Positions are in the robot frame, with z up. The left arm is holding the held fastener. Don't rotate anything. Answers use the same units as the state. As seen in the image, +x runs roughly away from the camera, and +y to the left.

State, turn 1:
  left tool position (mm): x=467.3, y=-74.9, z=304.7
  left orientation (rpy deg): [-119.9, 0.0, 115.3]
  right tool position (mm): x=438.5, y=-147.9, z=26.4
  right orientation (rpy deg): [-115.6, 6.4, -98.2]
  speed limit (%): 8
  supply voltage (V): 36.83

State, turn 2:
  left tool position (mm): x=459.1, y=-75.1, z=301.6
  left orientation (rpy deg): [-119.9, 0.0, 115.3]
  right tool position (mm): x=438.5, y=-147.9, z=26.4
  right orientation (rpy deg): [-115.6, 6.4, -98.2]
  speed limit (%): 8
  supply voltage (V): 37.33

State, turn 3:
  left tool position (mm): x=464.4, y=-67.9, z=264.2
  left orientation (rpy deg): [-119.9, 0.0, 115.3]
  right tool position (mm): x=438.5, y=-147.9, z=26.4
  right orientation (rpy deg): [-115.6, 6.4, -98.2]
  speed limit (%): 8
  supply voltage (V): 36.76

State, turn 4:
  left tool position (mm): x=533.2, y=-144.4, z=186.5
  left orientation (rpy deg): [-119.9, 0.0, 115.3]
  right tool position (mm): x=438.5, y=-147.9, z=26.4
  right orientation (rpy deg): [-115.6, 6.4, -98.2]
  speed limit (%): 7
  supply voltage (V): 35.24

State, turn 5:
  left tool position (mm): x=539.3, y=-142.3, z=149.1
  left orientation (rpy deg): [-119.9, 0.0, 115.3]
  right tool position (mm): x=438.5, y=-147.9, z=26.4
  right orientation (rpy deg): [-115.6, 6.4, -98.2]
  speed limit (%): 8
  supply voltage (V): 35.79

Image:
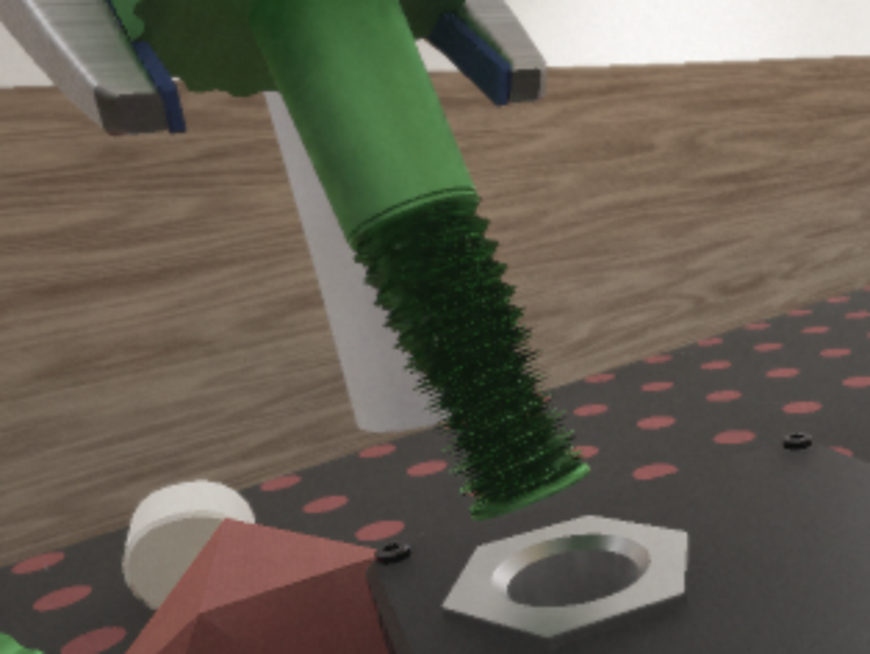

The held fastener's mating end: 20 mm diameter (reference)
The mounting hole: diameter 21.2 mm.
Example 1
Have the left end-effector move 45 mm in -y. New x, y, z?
x=539.3, y=-187.3, z=149.1
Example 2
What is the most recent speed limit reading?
8%
